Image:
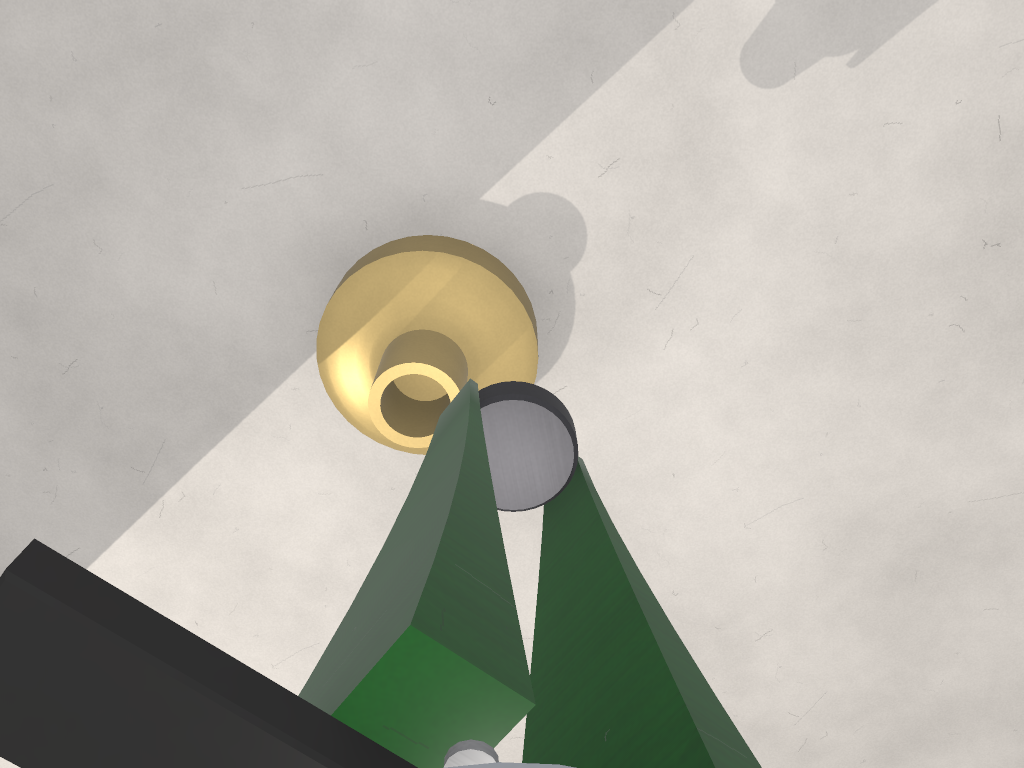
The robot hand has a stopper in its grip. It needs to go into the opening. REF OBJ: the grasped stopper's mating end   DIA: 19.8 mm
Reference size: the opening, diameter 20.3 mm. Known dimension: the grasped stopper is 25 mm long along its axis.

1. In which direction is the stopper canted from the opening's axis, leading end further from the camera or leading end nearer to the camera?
further

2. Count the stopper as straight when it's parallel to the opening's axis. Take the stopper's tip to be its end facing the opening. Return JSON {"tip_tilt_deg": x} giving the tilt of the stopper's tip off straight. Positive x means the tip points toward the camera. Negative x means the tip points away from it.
{"tip_tilt_deg": -4}

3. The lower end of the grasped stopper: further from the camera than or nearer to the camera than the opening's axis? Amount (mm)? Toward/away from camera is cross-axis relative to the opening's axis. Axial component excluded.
nearer, 23 mm

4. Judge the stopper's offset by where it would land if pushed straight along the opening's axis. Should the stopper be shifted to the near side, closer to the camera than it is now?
No
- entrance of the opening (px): [415, 406]
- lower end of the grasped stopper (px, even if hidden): [513, 410]
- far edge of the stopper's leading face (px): [508, 439]
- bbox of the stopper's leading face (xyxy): [481, 381, 545, 440]
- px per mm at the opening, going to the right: 3.5
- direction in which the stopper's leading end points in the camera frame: [0.00, -0.35, 0.94]
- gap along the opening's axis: 41 mm
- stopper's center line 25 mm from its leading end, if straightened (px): [511, 463]
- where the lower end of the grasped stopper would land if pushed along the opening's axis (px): [515, 344]
